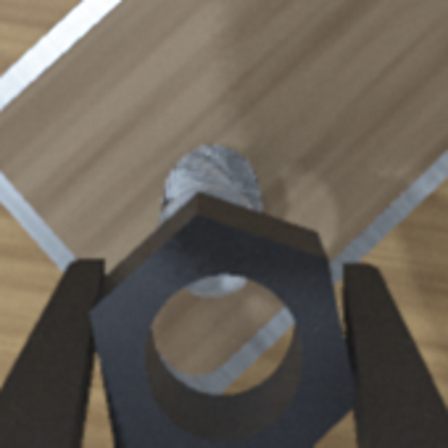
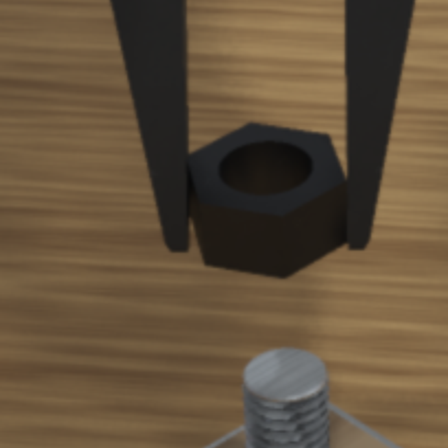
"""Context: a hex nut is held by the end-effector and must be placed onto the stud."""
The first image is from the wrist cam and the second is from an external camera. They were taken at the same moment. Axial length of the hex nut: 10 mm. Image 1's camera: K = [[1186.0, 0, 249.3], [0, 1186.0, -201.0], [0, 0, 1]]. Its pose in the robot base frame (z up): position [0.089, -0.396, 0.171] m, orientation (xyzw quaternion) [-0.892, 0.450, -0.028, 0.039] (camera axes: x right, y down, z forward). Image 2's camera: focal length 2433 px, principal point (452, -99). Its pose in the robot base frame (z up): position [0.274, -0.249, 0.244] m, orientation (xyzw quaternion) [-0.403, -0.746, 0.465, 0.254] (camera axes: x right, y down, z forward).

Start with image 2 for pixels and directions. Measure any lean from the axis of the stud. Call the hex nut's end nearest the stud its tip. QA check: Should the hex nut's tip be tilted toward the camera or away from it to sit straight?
The tip should be tilted 2° toward the camera.
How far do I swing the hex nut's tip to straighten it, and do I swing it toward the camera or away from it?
2°, toward the camera
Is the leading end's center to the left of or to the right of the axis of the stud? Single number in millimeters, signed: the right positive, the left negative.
-2
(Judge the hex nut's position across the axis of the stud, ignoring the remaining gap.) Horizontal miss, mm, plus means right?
-2 mm
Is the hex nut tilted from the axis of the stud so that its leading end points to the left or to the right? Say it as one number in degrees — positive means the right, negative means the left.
+1
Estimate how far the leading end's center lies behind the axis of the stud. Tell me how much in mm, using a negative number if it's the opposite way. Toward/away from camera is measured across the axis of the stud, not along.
+1
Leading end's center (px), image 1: (222, 319)
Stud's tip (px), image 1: (209, 241)
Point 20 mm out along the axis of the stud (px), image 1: (205, 303)
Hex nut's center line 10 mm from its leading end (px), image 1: (223, 357)
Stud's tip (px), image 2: (285, 372)
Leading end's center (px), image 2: (269, 231)
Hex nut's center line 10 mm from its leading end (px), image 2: (265, 168)
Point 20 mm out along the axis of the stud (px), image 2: (281, 249)
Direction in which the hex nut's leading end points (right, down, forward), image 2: [0.01, 0.88, 0.48]
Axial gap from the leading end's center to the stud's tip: 23 mm
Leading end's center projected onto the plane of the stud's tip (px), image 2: (274, 370)
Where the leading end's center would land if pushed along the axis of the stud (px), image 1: (224, 246)
